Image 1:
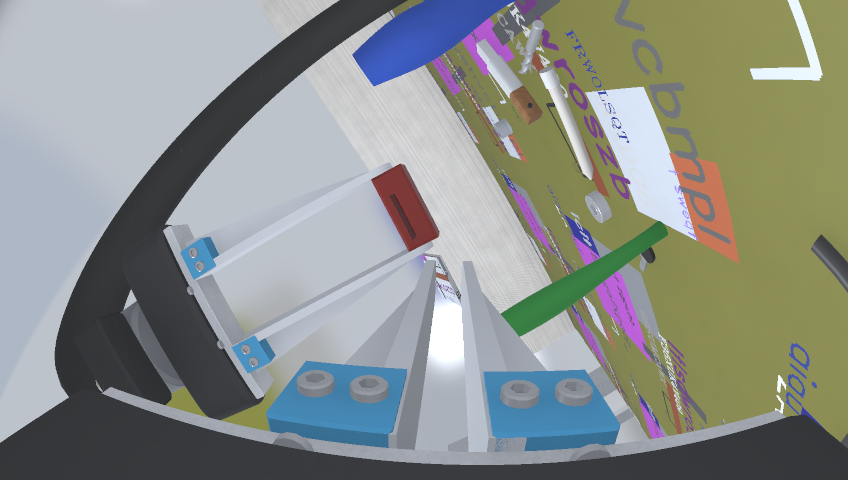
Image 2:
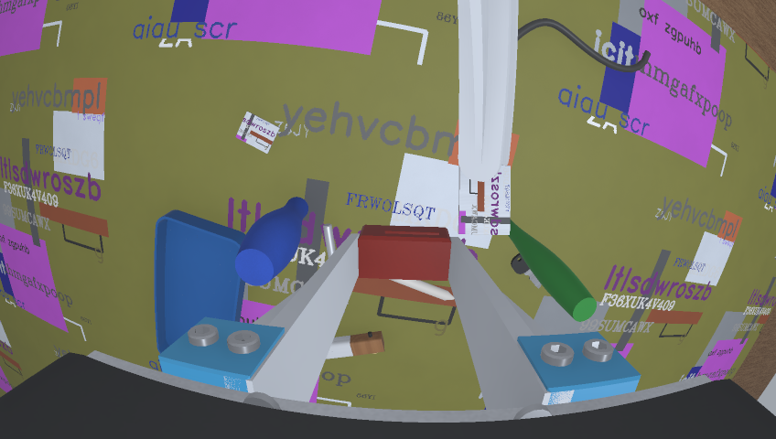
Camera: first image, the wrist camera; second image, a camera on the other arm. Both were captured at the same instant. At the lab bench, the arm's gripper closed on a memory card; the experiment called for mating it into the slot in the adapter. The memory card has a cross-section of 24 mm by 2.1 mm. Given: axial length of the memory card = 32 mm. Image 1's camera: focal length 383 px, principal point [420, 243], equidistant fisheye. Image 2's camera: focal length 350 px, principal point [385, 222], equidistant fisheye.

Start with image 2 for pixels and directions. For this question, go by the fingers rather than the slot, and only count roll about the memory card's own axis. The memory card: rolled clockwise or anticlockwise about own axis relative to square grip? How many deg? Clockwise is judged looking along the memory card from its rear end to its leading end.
Anticlockwise, 29 degrees

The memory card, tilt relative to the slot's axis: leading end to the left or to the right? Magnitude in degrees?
Right, 3 degrees

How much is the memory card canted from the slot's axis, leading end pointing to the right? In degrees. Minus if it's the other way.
3

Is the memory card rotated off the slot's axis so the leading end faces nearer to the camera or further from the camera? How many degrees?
Nearer, 19 degrees

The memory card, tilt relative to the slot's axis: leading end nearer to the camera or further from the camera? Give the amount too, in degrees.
Nearer, 19 degrees

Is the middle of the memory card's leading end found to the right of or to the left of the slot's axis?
Right

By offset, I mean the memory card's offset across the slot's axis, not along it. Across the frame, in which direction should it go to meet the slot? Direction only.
left
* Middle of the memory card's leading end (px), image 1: [433, 275]
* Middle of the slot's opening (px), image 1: [403, 216]
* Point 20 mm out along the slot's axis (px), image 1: [397, 220]
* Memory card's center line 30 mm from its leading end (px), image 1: [450, 281]
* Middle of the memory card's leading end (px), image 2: [484, 234]
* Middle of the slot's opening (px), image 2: [412, 233]
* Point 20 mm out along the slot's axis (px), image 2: [413, 189]
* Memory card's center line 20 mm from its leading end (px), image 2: [485, 190]
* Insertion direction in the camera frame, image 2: [-0.01, 0.94, 0.33]
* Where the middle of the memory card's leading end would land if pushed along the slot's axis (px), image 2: [484, 235]
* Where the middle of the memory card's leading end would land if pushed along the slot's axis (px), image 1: [433, 274]
